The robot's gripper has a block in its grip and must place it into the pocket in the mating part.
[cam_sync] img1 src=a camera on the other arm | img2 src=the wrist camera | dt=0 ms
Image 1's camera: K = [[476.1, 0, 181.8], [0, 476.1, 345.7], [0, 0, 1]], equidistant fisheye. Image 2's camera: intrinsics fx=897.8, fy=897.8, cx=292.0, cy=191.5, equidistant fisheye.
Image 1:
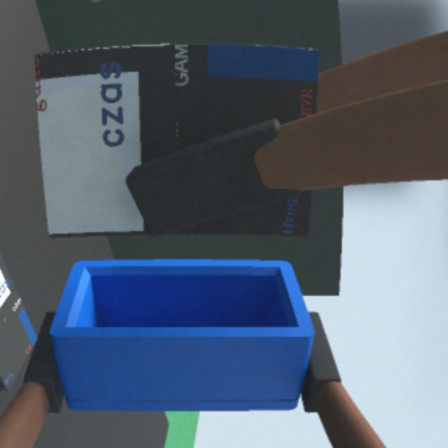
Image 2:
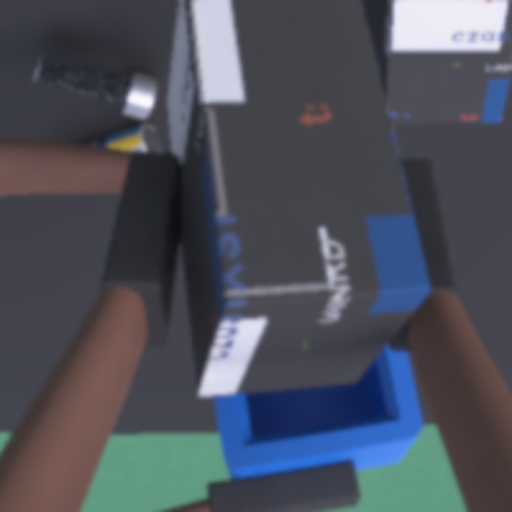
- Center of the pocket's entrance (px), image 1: (182, 293)
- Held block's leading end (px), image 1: (179, 219)
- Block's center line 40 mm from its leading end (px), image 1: (177, 50)
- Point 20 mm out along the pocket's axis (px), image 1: (182, 229)
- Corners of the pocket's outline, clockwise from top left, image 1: (89, 270), (274, 270), (290, 322), (74, 322)
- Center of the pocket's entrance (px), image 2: (295, 287)
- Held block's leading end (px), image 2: (255, 236)
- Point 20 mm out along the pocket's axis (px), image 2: (297, 248)
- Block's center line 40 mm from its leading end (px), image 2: (297, 107)
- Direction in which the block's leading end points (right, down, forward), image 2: [-0.18, 0.48, 0.86]
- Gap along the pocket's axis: 26.3 mm
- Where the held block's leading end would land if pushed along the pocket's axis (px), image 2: (258, 290)
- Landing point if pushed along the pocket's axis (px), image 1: (179, 309)
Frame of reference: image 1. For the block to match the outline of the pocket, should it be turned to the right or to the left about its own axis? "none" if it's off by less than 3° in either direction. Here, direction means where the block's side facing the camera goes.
none
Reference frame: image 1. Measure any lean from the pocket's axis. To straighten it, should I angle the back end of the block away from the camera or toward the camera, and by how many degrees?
Toward the camera, 9.7 degrees
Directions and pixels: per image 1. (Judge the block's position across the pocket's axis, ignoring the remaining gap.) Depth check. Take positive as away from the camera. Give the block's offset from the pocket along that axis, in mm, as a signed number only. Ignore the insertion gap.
-7.6
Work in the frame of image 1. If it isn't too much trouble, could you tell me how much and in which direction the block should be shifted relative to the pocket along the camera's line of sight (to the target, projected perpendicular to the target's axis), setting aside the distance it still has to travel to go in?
7.6 mm away from the camera
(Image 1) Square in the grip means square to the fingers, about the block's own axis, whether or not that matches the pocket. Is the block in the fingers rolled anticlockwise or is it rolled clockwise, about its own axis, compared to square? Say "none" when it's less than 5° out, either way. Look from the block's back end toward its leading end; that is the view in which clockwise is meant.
Anticlockwise
